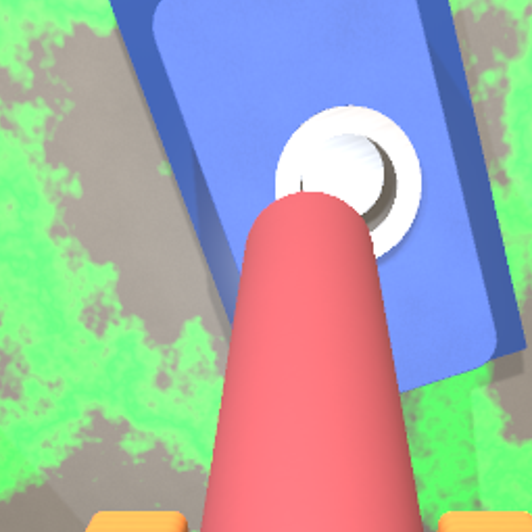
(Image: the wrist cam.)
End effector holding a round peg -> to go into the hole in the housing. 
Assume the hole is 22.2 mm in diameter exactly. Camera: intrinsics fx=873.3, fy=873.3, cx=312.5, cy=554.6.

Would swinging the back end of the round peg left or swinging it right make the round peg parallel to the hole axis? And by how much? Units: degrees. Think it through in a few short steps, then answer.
Tip at [309, 258]
50 mm back along its center line: [310, 405]
If it were straight, that would be at [308, 323]
The difference has a component of 2.6 px right
At about 8.46 px/mm, that's 2.6 / 8.46 = 0.3 mm
Its back end leans asin(0.3 / 50) = 0° that way
Answer: 0 degrees

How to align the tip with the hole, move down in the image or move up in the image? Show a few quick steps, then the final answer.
Tip at [309, 258], hole at [348, 187]
Gap along the axis ≈ 63.1 mm
Pushed straight in, it lands at [310, 217]
Its miss has a component of 29.7 px down in the image
Scale that way ≈ 4.69 px/mm
Offset = 29.7 / 4.69 = 6.3 mm
Answer: Up

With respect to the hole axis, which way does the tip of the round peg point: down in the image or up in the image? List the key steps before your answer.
Tip at [309, 258]
50 mm back along its center line: [310, 405]
If it were straight, that would be at [308, 323]
The difference has a component of 84.4 px down in the image
At about 8.38 px/mm, that's 84.4 / 8.38 = 10.1 mm
Its back end leans asin(10.1 / 50) = 12° that way, so its tip points up in the image
Answer: Up

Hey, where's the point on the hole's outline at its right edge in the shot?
[397, 187]

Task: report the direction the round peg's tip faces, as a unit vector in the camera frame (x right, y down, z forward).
[-0.01, -0.62, 0.78]

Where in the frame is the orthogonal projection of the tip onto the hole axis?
[362, 217]
